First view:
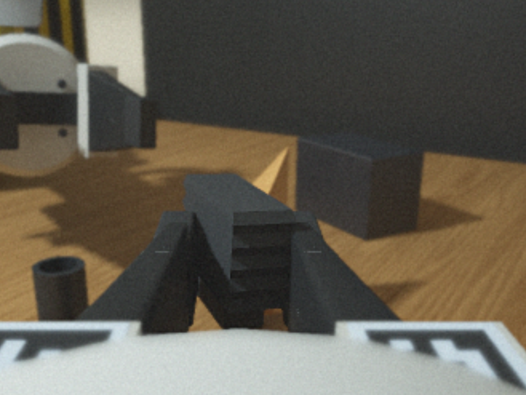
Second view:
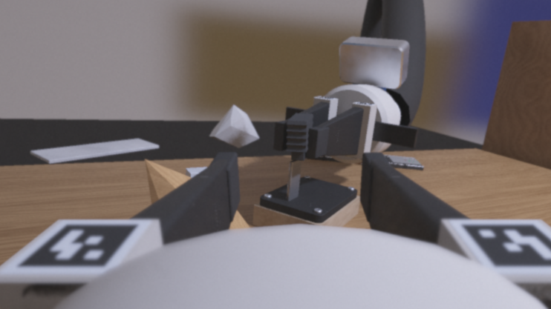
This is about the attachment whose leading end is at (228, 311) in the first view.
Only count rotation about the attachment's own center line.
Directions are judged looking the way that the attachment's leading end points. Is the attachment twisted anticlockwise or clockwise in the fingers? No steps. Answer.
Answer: Anticlockwise
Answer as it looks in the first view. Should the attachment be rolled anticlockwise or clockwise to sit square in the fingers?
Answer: Clockwise
